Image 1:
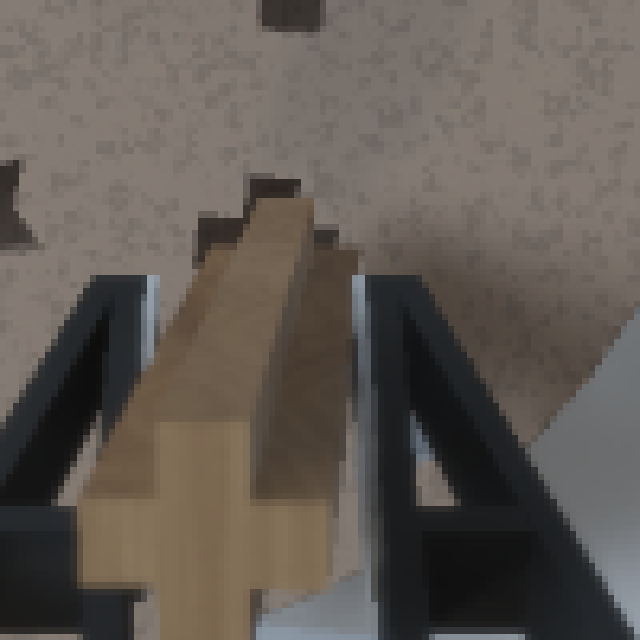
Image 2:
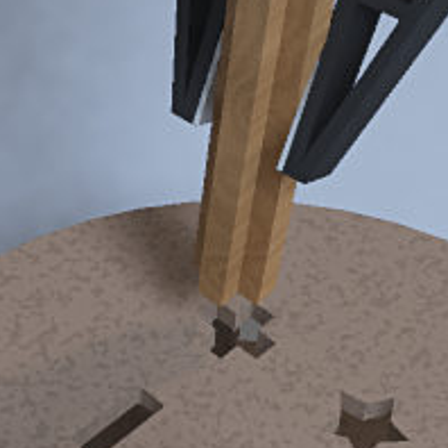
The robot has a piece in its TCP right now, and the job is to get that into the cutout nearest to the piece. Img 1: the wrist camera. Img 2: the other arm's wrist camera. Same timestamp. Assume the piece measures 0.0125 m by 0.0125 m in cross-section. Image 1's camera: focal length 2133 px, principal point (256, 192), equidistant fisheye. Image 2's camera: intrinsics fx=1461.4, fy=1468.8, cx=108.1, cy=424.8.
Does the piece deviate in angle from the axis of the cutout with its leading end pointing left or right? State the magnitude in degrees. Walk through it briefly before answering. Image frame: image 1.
Leading end at (286, 273)
50 mm back along its center line: (240, 423)
If it were straight, that would be at (297, 433)
The difference has a component of 56.9 px left
At about 16.58 px/mm, that's 56.9 / 16.58 = 3.4 mm
Its back end leans asin(3.4 / 50) = 4° that way, so its leading end points right
=> right, 4°
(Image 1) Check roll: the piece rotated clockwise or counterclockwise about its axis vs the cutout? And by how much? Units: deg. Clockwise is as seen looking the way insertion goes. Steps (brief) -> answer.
Across its leading end, its midline runs from (211, 272) to (361, 274)
Matched to the cutout, that would run from (212, 264) to (360, 282)
So it's rolled about 6° counterclockwise
=> counterclockwise, 6°
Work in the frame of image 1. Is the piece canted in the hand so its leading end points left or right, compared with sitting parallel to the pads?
right
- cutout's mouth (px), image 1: (267, 248)
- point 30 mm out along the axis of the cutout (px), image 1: (269, 321)
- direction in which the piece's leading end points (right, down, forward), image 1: [0.07, -0.14, 0.99]
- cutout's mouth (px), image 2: (236, 329)
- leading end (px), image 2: (233, 275)
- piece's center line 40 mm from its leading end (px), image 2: (267, 76)
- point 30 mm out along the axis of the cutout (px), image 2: (250, 190)
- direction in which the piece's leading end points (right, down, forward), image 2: [-0.04, 0.57, 0.82]
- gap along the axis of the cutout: 11.1 mm
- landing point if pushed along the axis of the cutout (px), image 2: (229, 324)
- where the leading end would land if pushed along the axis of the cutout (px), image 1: (284, 249)
